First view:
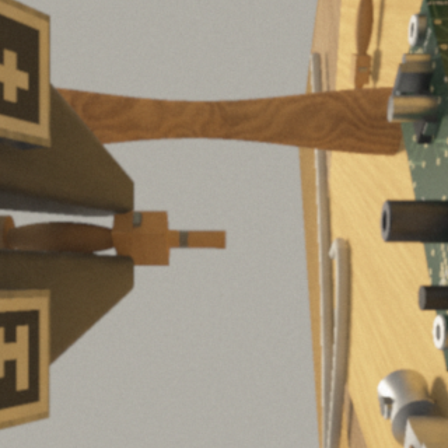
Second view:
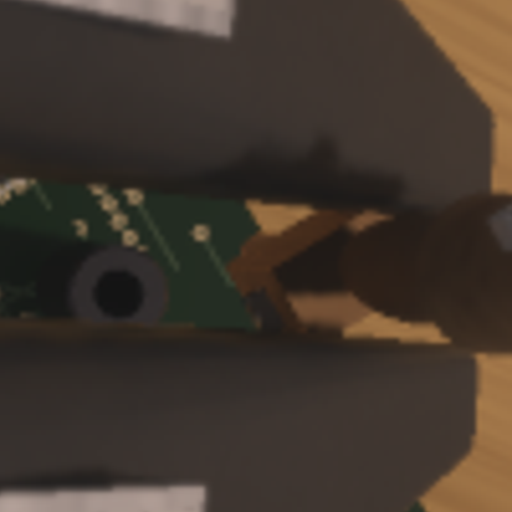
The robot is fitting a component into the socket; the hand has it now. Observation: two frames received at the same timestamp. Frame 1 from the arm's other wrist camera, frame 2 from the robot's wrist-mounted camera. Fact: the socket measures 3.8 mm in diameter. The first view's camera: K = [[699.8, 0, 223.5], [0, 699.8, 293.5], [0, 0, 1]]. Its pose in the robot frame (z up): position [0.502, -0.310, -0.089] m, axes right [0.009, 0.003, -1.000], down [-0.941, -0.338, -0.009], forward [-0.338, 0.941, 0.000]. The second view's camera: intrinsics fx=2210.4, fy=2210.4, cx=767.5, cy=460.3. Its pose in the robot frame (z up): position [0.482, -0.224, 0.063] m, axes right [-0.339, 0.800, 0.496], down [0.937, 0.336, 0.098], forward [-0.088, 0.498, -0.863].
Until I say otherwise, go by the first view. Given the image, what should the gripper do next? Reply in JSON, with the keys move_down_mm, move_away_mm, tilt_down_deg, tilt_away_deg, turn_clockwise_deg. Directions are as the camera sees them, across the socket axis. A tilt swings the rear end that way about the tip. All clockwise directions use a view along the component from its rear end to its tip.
{"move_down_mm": -3.8, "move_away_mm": -2.5, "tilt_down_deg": 0, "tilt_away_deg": 0, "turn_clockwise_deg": 0}
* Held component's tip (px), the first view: (225, 239)
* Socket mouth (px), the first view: (384, 221)
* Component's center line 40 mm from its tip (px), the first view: (17, 237)
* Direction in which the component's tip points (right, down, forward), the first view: [1.00, 0.01, 0.00]
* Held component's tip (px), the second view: (263, 258)
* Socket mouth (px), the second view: (118, 293)
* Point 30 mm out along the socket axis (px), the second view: (223, 308)
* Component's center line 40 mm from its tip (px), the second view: (482, 272)
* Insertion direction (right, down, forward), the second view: [-0.50, -0.10, 0.86]
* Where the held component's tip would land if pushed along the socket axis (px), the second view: (154, 251)
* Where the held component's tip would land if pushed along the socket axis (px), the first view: (381, 241)
